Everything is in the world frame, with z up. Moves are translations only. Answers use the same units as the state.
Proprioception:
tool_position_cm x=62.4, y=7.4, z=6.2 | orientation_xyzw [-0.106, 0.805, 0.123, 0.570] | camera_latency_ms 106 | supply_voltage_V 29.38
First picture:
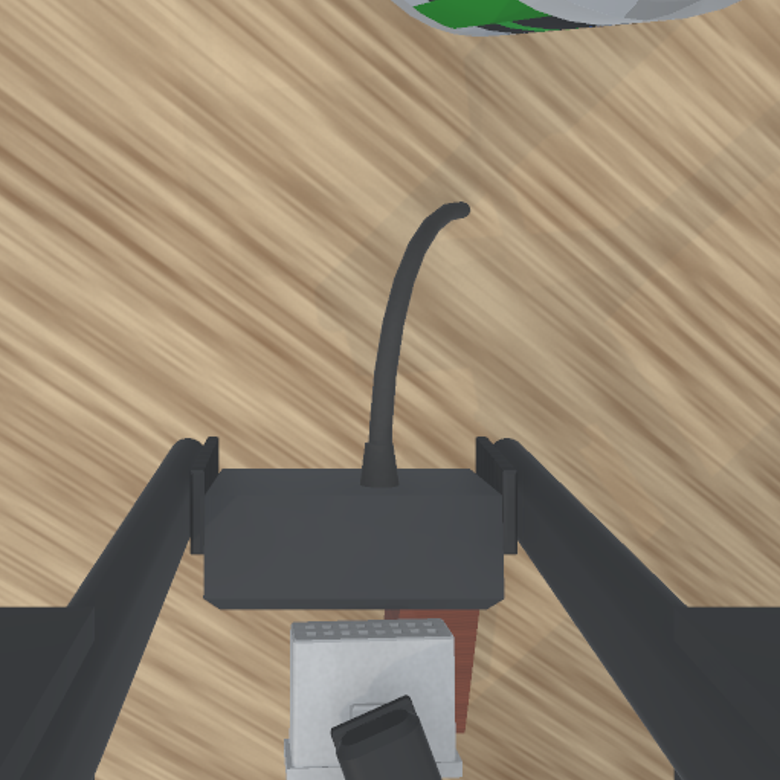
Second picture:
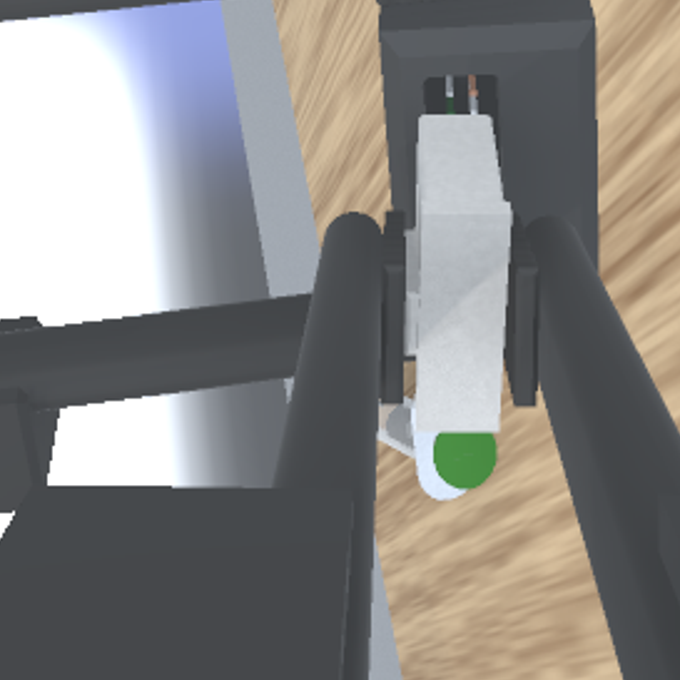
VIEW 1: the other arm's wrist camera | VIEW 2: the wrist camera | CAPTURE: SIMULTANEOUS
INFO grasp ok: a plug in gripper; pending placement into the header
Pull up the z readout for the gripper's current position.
6.2
